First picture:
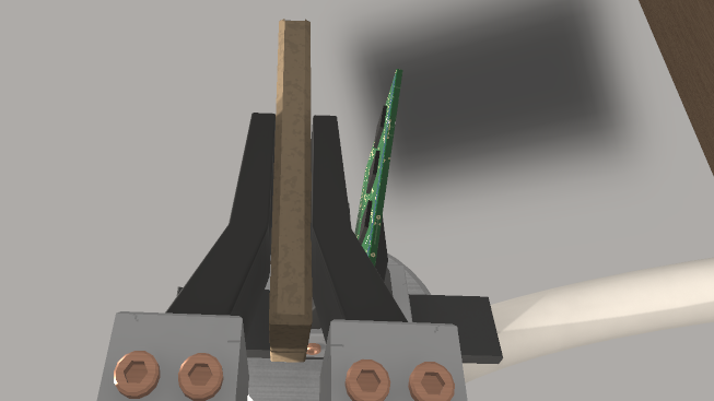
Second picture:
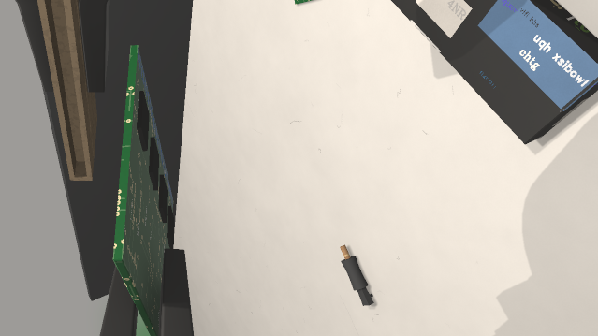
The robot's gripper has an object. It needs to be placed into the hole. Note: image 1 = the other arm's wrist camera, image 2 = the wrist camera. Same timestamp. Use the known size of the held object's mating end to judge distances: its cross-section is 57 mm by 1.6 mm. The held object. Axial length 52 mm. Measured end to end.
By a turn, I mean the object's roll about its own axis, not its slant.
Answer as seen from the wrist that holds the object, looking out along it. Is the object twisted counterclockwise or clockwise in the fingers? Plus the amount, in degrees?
counterclockwise, 11 deg
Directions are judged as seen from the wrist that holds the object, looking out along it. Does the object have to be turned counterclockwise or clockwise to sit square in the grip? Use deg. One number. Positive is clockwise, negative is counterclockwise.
11
